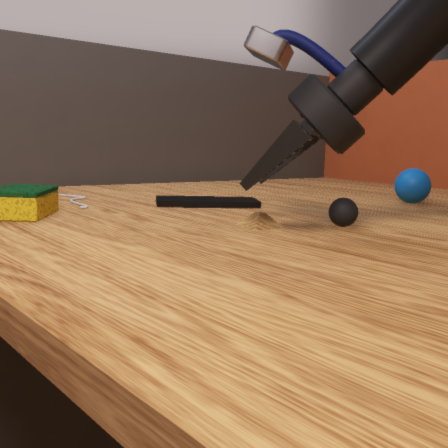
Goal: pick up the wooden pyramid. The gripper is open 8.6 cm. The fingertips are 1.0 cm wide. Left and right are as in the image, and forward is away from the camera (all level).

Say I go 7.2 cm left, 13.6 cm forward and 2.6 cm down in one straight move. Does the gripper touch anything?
No
